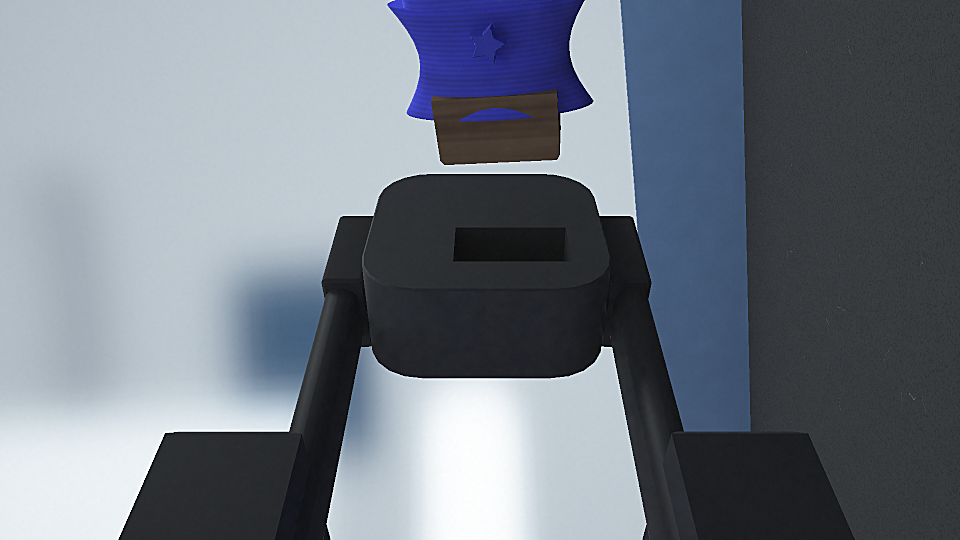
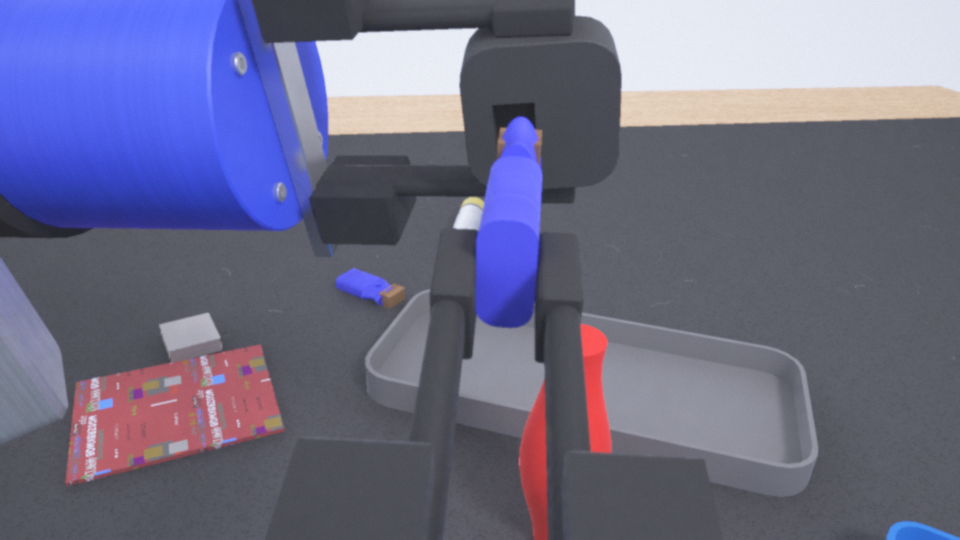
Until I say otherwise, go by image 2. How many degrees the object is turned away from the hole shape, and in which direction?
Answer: 6° clockwise
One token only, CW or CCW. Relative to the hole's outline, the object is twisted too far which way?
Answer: CW
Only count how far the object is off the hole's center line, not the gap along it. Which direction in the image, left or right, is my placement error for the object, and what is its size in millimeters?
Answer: Right, 1.1 mm
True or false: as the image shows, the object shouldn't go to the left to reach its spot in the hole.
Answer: False
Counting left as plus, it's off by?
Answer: -1.1 mm
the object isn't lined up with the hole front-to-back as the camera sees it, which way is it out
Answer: forward, toward the camera
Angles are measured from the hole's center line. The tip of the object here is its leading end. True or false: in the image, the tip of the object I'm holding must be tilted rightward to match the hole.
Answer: False
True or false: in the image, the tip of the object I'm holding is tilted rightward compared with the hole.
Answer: True
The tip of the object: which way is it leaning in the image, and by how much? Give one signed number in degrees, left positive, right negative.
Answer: -2°
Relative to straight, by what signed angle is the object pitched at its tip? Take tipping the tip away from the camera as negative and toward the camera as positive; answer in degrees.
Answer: -6°
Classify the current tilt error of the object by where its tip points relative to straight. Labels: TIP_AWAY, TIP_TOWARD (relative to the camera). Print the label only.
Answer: TIP_AWAY
